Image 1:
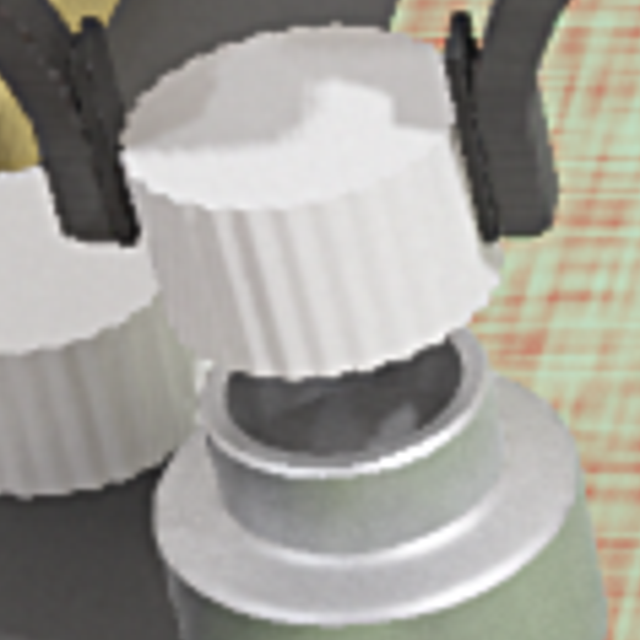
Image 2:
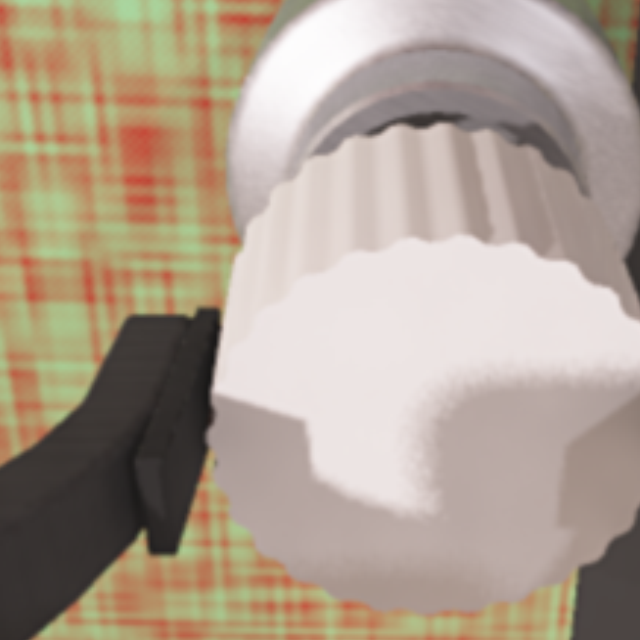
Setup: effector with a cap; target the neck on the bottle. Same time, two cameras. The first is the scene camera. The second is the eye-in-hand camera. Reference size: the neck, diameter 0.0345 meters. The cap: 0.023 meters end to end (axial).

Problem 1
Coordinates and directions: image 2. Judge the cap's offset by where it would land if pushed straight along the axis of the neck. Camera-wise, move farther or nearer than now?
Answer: Nearer
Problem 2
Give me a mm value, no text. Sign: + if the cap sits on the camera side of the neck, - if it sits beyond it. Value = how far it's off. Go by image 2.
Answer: -2
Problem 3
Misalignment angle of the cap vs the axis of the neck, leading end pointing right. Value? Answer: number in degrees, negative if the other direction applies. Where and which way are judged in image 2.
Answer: -3
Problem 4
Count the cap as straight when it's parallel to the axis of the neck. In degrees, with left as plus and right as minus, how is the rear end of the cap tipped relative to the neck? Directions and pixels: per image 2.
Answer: -3°
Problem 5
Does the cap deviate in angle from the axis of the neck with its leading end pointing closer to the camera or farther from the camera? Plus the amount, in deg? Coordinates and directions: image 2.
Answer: Closer, 3°
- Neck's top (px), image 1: (343, 381)
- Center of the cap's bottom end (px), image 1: (336, 282)
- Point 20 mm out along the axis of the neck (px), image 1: (314, 248)
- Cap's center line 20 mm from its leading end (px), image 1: (298, 139)
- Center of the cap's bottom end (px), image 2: (429, 309)
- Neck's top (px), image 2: (439, 237)
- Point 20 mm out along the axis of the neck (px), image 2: (440, 320)
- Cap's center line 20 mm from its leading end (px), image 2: (440, 422)
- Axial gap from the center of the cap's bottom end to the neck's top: 13 mm
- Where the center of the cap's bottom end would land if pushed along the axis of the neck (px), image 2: (429, 255)
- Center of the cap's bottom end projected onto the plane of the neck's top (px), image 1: (355, 370)
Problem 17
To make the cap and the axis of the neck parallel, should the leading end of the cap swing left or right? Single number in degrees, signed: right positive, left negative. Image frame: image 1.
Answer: -2
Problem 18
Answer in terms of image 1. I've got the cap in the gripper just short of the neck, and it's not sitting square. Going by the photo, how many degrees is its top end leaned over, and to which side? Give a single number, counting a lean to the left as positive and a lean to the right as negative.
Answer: 2°
